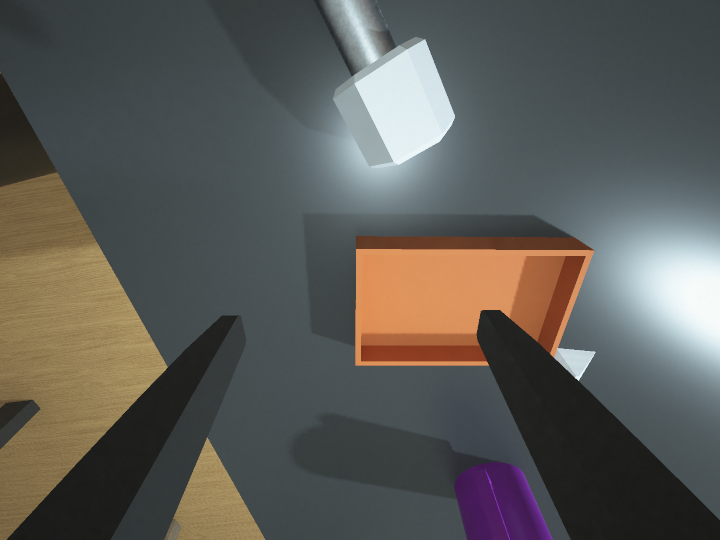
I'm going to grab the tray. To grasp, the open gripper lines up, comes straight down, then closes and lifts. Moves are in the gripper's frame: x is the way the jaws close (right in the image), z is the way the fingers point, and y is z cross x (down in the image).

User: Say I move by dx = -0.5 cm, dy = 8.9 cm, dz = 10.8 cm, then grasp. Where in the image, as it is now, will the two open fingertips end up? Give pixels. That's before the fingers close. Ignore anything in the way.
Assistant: (301, 333) and (407, 331)

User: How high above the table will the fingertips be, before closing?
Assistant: 0.8 cm

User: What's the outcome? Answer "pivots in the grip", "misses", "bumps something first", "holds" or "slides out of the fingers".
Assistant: holds

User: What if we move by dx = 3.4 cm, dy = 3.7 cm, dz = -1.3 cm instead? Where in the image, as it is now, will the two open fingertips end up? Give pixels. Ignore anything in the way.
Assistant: (346, 431) and (570, 426)

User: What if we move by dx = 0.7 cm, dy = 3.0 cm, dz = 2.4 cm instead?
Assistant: (286, 348) and (465, 344)
